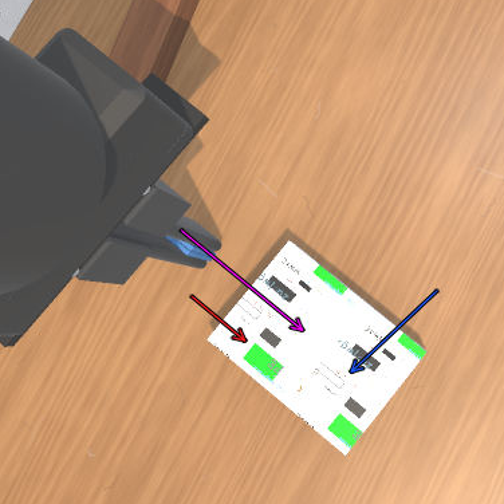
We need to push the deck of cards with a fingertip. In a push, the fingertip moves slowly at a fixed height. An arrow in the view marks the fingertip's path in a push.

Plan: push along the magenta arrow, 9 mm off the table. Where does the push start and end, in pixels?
From (181, 230) to (302, 330)

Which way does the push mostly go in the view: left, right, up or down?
right

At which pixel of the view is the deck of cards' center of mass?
(319, 345)

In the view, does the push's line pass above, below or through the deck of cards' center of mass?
Through it

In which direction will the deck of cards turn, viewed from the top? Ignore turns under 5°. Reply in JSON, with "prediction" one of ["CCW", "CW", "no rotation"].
{"prediction": "no rotation"}
